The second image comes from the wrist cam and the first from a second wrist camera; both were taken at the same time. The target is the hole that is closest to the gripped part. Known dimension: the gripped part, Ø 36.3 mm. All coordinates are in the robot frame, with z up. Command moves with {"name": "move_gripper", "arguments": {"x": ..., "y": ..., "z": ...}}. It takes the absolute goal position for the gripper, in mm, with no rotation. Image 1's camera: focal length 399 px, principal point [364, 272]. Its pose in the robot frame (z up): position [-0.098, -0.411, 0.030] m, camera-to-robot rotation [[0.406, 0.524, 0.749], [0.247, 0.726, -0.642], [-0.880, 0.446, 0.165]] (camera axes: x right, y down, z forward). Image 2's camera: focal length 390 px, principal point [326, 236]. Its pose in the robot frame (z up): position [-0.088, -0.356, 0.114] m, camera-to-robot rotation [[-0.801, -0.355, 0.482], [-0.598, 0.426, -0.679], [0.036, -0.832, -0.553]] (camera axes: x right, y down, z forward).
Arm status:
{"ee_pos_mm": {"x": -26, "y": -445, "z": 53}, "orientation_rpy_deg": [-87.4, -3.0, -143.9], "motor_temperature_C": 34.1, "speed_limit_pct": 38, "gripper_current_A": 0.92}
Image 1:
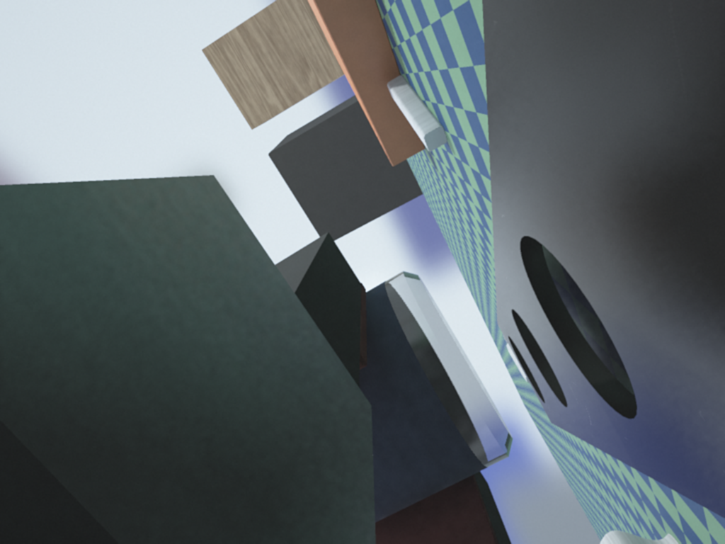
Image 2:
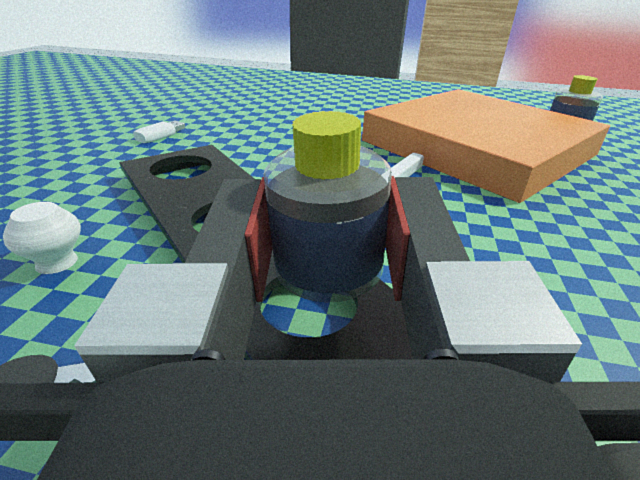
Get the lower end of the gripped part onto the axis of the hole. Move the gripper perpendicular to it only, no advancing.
{"name": "move_gripper", "arguments": {"x": -17, "y": -446, "z": 53}}
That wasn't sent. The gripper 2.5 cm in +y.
{"name": "move_gripper", "arguments": {"x": -26, "y": -420, "z": 53}}
